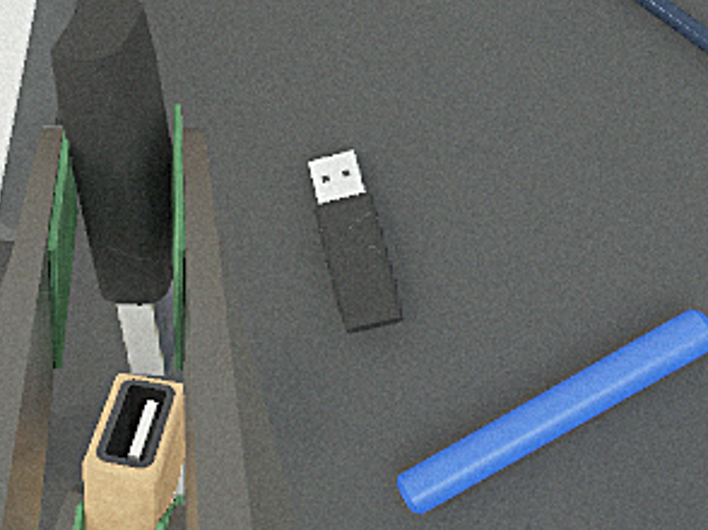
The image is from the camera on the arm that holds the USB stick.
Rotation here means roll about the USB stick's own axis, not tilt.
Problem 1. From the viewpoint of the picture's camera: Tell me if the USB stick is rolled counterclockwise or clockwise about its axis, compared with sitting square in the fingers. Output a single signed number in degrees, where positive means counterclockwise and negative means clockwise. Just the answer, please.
-14
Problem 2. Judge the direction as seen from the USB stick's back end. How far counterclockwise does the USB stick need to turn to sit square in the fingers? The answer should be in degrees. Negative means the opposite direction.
14
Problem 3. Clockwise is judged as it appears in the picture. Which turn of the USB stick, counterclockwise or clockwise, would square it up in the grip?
Counterclockwise
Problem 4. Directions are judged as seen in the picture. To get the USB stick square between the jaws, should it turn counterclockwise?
Yes
